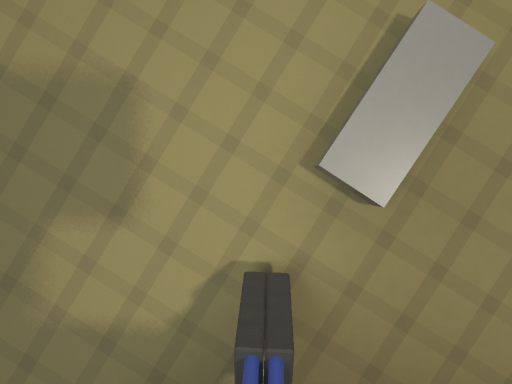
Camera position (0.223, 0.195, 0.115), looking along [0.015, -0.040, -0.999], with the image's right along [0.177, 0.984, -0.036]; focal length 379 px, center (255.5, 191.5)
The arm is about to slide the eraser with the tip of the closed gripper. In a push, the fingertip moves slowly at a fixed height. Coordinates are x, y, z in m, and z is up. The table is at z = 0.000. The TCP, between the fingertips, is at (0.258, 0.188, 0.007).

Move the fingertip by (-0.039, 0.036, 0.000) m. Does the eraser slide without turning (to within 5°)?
Yes
